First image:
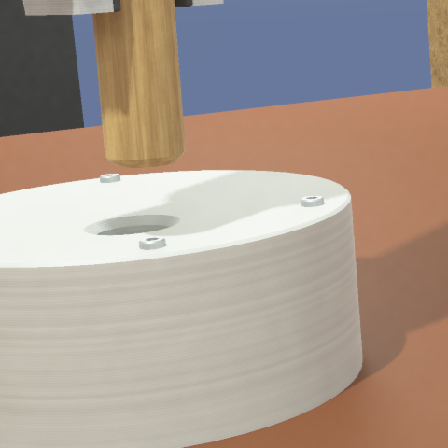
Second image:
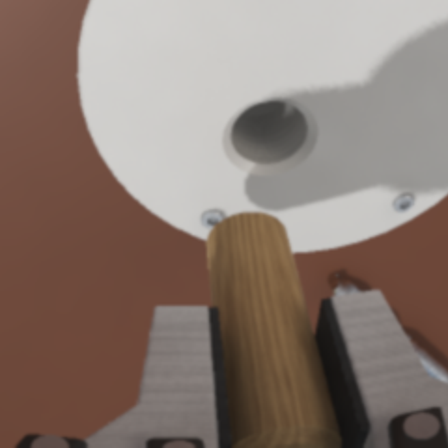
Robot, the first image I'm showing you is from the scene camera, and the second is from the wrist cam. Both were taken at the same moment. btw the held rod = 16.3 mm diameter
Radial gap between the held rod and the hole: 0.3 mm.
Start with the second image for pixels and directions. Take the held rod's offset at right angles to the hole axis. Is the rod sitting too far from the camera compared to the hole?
Yes
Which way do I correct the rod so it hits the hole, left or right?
right
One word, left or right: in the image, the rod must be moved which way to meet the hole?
right
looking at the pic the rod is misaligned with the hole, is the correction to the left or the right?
to the right
